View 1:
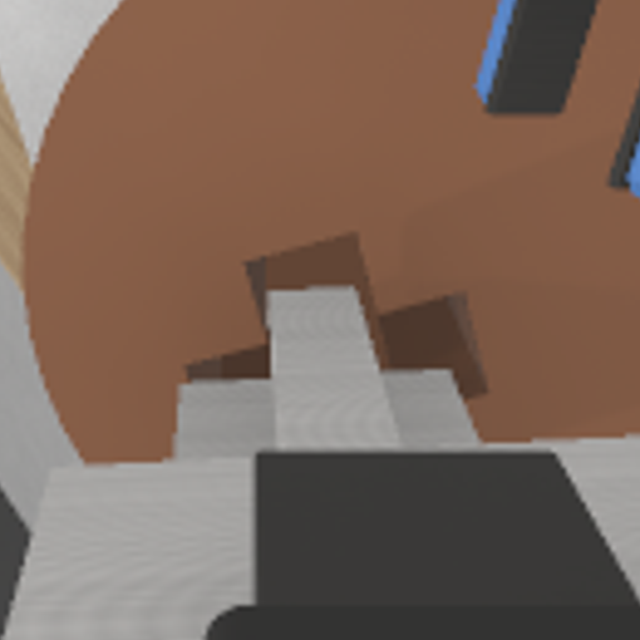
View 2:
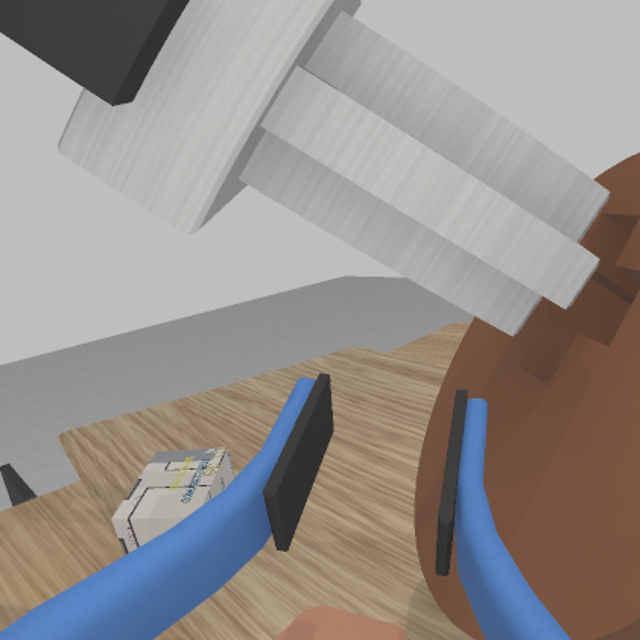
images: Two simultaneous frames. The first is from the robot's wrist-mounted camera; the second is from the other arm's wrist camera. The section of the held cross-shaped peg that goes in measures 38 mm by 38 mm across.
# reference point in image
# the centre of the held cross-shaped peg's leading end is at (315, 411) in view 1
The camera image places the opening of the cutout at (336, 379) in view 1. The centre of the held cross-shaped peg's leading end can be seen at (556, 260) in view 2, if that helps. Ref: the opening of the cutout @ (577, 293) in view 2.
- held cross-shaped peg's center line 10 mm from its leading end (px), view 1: (320, 441)
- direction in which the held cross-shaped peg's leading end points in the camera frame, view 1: [-0.01, -0.36, 0.93]
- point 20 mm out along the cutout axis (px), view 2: (510, 249)
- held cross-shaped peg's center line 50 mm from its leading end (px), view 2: (365, 140)
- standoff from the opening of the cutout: 9 mm
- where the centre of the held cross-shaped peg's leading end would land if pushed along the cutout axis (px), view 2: (584, 278)
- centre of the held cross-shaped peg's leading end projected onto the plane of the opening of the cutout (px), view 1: (312, 388)

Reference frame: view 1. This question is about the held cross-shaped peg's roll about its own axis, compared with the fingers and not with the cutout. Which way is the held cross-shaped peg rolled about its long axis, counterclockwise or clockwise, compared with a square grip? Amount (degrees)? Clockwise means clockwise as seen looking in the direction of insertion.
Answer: counterclockwise, 3°

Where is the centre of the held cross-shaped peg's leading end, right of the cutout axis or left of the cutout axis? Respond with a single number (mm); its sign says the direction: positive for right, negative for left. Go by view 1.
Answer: -4

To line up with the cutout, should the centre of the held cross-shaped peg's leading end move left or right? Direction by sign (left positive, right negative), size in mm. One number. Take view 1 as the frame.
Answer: -4

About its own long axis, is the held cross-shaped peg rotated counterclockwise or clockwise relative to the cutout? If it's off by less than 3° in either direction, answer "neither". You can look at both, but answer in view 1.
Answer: clockwise

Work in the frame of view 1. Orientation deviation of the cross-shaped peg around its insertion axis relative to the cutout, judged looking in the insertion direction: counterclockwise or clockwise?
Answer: clockwise

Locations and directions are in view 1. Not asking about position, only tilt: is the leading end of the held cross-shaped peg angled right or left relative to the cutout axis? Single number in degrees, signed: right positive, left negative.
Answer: -1

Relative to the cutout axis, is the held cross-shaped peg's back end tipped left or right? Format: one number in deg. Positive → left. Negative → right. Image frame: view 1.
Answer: -1

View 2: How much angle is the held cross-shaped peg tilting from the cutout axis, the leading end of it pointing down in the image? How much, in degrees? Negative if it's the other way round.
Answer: -1
